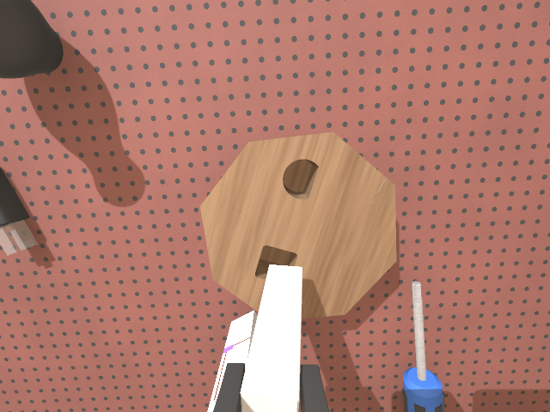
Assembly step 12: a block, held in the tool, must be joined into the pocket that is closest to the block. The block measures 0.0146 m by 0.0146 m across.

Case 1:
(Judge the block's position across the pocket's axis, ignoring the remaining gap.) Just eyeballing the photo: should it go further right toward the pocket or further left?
It should go further left.

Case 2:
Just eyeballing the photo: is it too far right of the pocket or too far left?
It's too far right.

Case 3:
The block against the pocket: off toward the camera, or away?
away

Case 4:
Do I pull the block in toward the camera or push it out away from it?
Pull it in toward the camera, 3 mm.

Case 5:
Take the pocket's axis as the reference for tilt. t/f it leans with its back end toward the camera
false

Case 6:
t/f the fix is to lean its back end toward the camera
true

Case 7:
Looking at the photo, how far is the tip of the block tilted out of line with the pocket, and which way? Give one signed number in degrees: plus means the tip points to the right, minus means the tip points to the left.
7°

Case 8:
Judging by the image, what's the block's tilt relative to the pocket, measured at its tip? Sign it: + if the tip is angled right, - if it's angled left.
7°

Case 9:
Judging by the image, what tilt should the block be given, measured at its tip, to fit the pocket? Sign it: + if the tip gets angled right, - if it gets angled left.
-7°

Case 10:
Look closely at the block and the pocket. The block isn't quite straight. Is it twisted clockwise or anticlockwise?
anticlockwise
